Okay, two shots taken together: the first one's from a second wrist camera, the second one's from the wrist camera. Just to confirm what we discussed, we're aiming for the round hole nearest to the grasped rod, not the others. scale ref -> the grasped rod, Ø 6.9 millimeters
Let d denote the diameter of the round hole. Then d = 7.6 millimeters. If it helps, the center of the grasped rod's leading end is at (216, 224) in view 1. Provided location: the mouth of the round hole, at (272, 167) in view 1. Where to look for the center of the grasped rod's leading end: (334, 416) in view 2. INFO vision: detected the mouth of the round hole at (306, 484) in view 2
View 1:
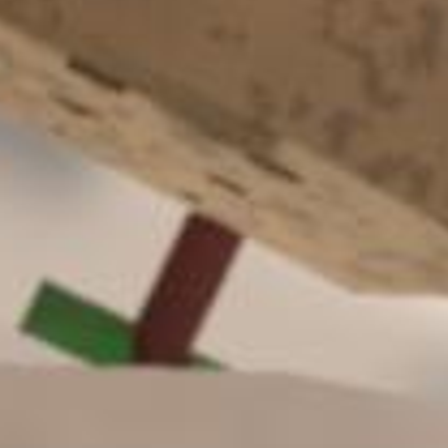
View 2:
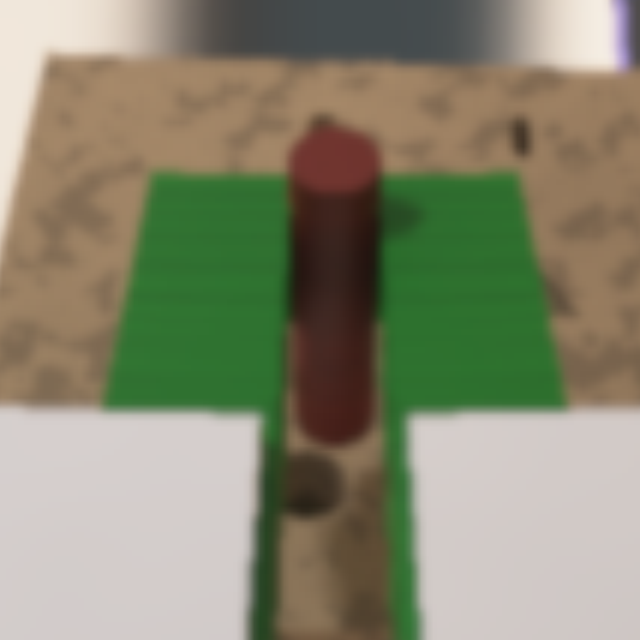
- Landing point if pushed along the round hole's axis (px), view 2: (333, 469)
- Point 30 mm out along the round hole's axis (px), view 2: (306, 263)
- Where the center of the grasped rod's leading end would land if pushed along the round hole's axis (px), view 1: (249, 159)
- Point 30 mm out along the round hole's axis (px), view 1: (149, 416)

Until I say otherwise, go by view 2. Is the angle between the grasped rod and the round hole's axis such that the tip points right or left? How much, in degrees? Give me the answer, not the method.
Right, 1 degree

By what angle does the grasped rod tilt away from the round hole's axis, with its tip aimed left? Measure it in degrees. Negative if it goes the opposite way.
-1
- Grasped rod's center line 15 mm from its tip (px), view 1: (156, 348)
